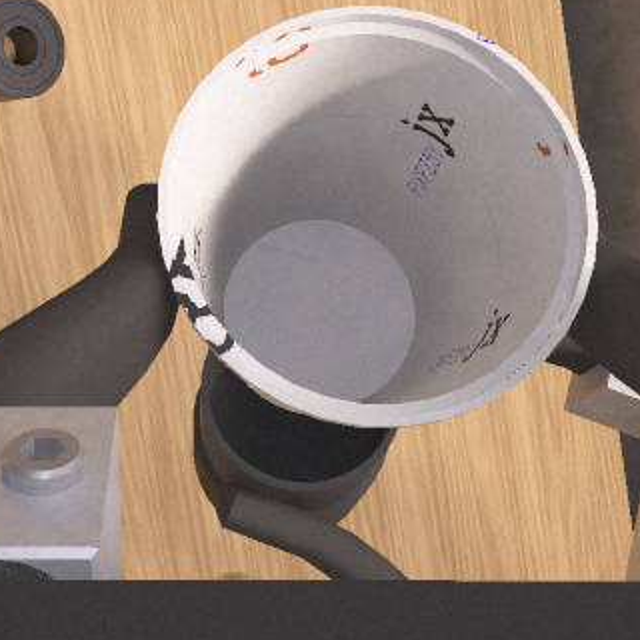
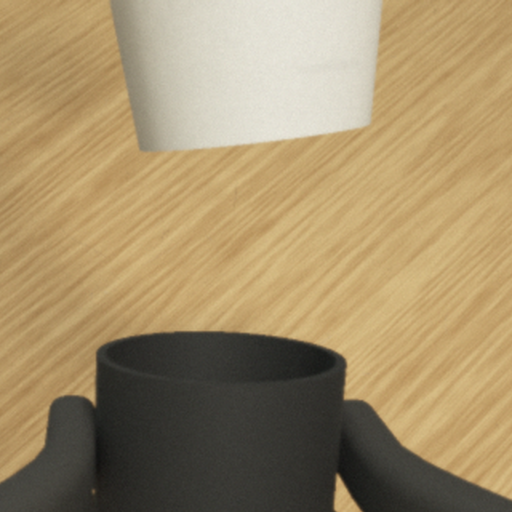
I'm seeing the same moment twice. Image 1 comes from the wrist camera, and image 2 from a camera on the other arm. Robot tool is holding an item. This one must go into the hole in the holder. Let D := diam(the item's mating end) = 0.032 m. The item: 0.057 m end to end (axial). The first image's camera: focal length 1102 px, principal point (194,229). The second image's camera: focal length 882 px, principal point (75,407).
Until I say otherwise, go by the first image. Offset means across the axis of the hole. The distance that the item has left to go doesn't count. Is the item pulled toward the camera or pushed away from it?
pushed
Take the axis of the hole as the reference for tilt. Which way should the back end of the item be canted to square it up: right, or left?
It should be canted left.
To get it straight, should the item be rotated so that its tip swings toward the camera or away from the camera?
Toward the camera
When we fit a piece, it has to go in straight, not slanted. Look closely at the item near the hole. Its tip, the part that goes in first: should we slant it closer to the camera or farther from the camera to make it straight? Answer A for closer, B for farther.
A
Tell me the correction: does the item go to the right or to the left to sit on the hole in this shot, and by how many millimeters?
To the right, 1.2 millimeters
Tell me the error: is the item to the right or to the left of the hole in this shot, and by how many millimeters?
To the left, 1.2 millimeters
